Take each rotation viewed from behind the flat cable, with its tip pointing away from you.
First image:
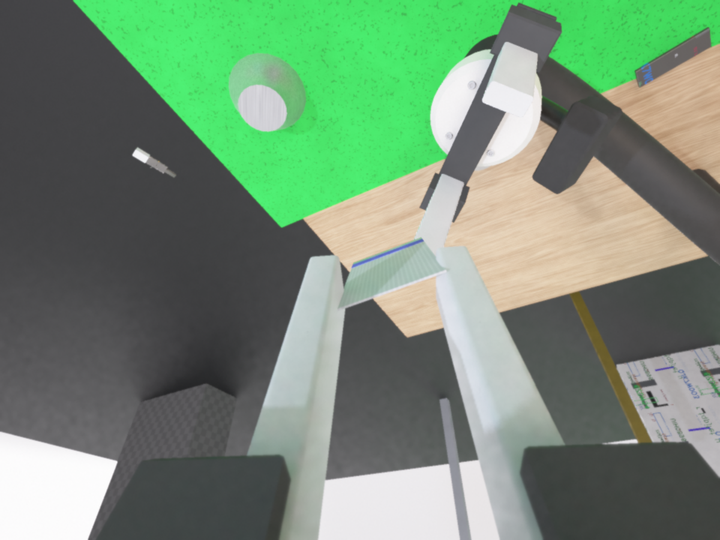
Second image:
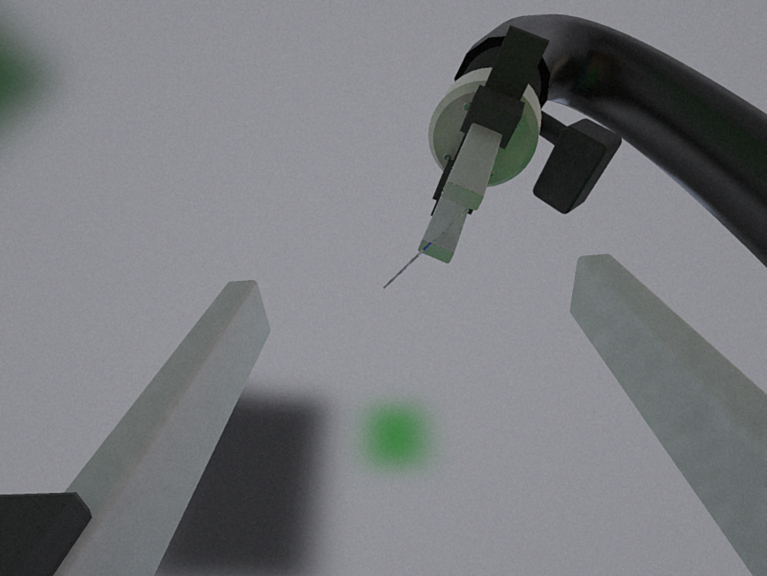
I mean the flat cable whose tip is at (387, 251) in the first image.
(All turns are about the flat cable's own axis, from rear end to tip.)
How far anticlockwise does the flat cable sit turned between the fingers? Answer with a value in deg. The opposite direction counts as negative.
17
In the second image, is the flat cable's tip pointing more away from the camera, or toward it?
toward
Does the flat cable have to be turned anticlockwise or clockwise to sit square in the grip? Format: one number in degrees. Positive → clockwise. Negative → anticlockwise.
17
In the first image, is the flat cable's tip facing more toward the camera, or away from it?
away
